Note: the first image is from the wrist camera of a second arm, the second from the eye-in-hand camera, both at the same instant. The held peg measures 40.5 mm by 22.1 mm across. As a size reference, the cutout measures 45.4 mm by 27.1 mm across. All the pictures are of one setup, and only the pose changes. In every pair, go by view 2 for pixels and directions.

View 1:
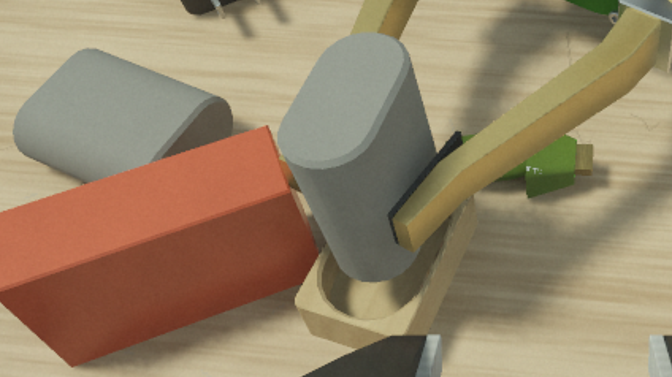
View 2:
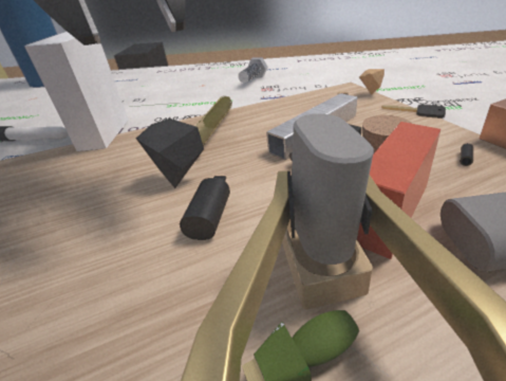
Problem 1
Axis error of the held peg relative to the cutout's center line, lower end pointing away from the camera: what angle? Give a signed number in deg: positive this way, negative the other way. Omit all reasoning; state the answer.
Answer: -1.3
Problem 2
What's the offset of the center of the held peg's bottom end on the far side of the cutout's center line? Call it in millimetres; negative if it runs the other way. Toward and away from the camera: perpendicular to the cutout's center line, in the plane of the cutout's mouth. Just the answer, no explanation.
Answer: -4
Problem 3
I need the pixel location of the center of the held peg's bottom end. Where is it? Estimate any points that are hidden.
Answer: [320, 231]

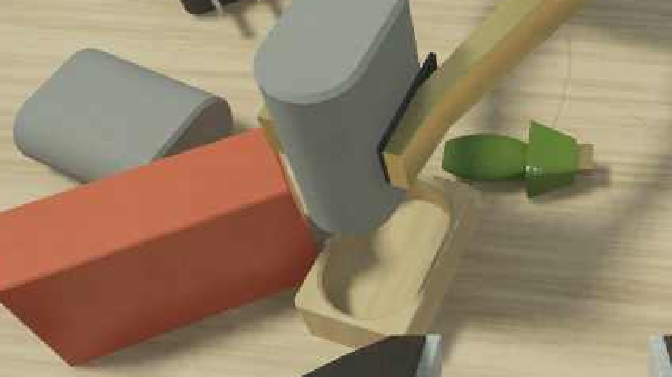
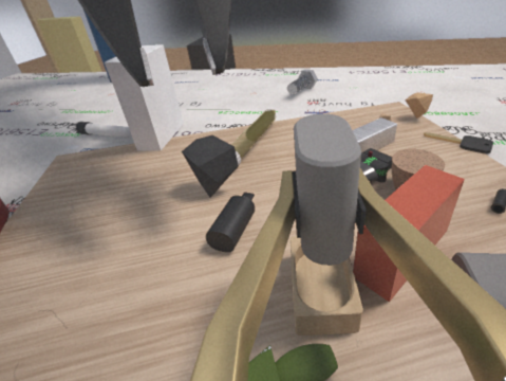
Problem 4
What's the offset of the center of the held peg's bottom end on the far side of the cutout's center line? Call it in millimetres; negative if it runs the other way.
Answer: -3
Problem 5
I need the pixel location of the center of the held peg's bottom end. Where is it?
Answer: [323, 231]
